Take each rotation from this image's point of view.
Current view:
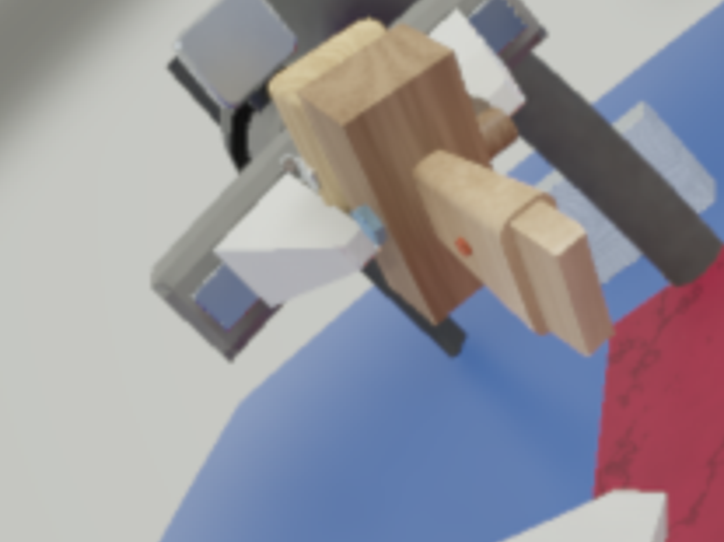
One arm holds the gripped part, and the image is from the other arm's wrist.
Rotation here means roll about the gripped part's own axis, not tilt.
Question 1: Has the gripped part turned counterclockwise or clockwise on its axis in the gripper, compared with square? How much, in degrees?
clockwise, 12°

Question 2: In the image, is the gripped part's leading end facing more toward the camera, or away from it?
toward

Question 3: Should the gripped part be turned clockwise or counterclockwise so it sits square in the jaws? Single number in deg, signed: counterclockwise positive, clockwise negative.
12
